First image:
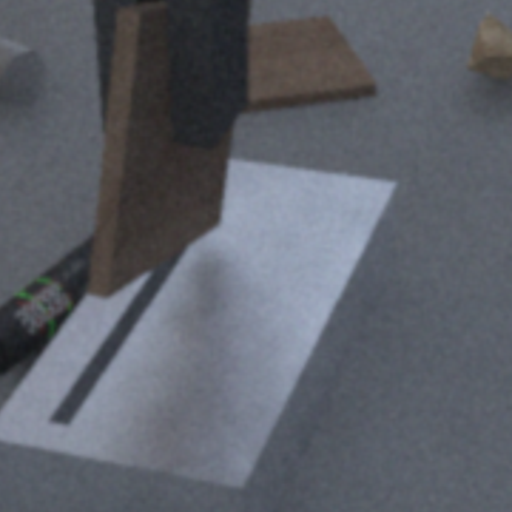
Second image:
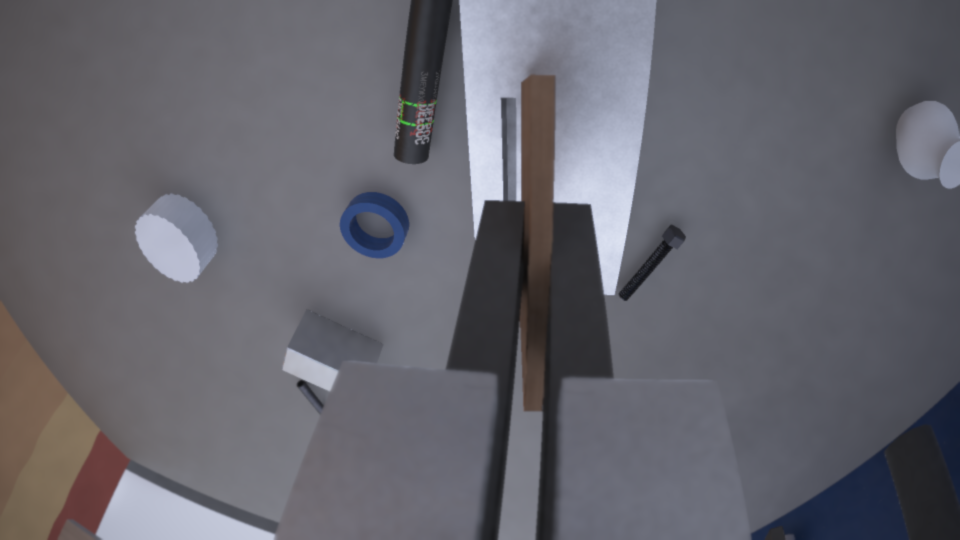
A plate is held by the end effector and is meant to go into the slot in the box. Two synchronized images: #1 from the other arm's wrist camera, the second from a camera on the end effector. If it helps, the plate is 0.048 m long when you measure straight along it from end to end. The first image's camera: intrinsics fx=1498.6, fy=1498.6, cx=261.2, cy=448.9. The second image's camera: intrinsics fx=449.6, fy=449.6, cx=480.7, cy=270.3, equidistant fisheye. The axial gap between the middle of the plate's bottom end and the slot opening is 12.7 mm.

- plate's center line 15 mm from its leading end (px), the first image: (169, 180)
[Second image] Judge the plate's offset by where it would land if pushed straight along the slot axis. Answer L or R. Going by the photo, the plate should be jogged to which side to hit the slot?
L
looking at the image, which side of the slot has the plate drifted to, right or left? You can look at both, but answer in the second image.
right
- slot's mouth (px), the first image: (123, 327)
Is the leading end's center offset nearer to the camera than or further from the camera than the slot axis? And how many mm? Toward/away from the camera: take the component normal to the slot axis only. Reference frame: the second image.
7.5 mm nearer
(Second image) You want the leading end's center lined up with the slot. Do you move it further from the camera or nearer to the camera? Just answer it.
further
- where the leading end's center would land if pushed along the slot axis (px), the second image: (529, 176)
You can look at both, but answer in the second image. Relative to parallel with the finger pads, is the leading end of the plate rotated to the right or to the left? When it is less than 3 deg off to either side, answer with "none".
left
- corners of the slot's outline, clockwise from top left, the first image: (170, 244), (189, 247), (68, 425), (47, 421)
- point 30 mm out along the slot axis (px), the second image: (501, 259)
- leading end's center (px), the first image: (160, 257)
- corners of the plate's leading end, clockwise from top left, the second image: (520, 82), (535, 82), (532, 303), (519, 303)
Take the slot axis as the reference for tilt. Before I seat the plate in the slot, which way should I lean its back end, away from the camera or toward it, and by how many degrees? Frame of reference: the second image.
Away from the camera, by 18 degrees.
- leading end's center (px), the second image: (527, 199)
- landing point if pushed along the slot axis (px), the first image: (164, 312)
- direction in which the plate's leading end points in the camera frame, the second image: [0.06, -0.38, 0.92]
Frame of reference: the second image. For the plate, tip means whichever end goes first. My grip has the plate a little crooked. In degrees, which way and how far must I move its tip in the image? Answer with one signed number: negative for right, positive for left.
-3°
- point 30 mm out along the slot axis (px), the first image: (111, 190)
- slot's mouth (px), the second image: (509, 196)
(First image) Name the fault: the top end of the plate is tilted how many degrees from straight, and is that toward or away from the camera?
15 degrees away from the camera
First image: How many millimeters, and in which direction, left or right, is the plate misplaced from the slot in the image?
8.1 mm, right
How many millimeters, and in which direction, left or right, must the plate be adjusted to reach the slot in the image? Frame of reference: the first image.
8.1 mm, left
